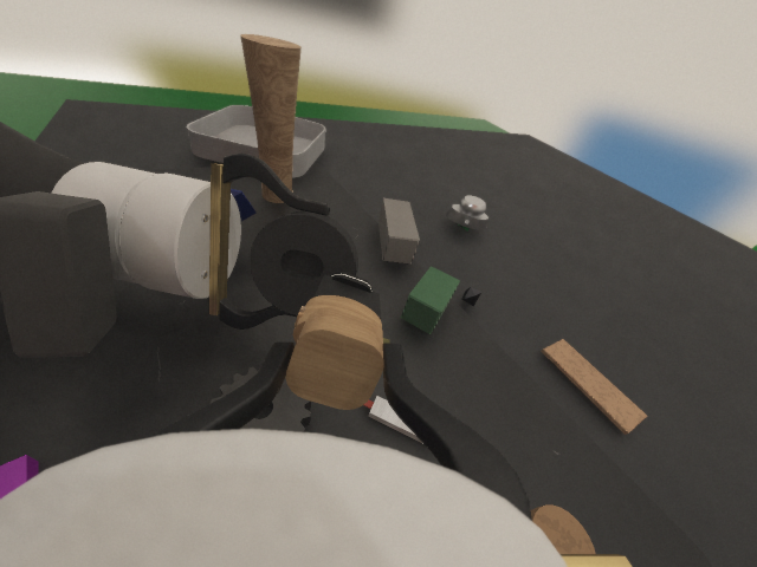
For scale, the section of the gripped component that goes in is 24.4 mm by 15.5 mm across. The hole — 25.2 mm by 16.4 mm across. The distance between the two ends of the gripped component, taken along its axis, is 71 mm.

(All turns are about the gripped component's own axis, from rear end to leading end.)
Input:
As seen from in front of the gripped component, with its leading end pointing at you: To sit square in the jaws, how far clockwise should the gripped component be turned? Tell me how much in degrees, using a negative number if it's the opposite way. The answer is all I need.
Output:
20
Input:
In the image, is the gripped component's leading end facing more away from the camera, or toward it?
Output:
Away
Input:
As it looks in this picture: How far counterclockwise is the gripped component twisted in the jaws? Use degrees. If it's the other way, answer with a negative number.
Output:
-20
